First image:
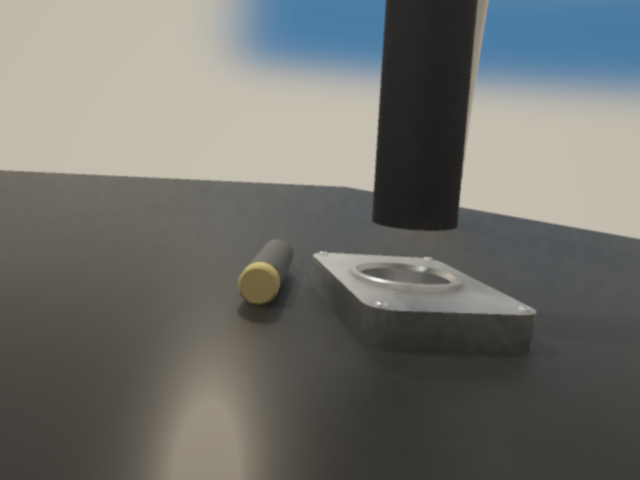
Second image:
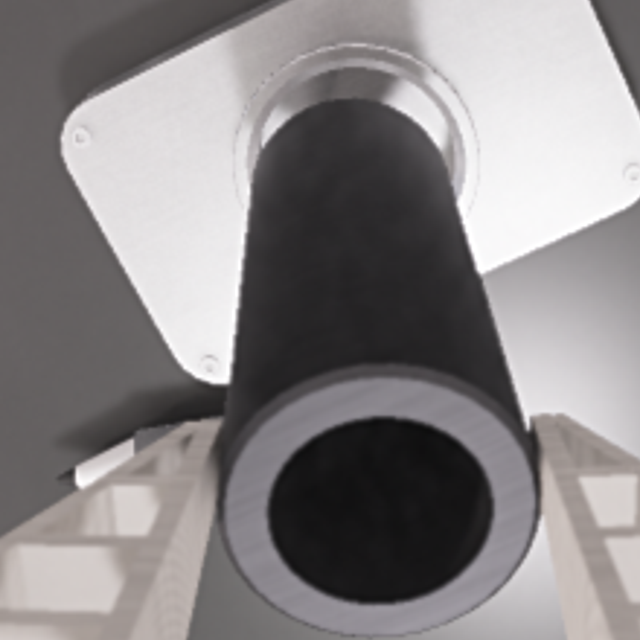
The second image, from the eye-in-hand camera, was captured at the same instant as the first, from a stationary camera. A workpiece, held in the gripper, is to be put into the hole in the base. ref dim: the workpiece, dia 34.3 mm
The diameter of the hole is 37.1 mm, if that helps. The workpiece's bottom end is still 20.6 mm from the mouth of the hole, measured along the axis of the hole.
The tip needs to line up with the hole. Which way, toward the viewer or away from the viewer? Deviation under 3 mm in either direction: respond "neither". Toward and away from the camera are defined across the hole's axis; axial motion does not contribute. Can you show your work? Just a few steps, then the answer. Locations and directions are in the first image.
The first image: tip at x=414, y=223, hole at x=405, y=272
The second image: tip at x=350, y=194, hole at x=356, y=166
Let g be the gap along the axis, d the offset away from the first image's camera, and s the offset to the right in the first image
s ≈ 1.2 mm
In the first image it looks 20.3 mm out along the axis: 0.98 g + 0.18 d = 20.3
In the second image it looks -0.7 mm across the axis (right is positive): -0.99 d - 0.15 s = -0.7
Solving: g = 20.6 mm, d = 0.5 mm
So: neither
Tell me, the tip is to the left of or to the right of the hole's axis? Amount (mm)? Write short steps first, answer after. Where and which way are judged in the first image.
Tip at x=414, y=223, hole at x=405, y=272
Gap along the axis ≈ 20.6 mm
Pushed straight in, it lands at x=408, y=272
Its miss has a component of 2.9 px to the right
Scale that way ≈ 2.47 px/mm
Offset = 2.9 / 2.47 = 1.2 mm
So: right, 1.2 mm
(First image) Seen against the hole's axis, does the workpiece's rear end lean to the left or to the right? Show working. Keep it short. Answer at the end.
Tip at x=414, y=223
50 mm back along its center line: x=423, y=96
If it were straight, that would be at x=428, y=97
The difference has a component of 4.5 px to the left
At about 2.59 px/mm, that's 4.5 / 2.59 = 1.7 mm
Its rear end leans asin(1.7 / 50) = 2° that way, so its tip points to the right
So: left
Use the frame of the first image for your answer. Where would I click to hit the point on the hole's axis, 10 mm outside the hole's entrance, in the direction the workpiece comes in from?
x=408, y=248
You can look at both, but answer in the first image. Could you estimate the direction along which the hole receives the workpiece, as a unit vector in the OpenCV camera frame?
[-0.09, 0.98, 0.15]
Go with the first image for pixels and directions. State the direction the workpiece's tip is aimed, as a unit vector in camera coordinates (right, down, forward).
[-0.05, 0.98, 0.19]
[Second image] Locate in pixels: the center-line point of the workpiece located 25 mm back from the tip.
x=355, y=249
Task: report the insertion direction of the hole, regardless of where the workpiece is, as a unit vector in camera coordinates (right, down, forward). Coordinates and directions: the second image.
[0.00, -0.29, 0.96]
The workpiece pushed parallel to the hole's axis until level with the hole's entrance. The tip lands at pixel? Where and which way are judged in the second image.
x=352, y=160
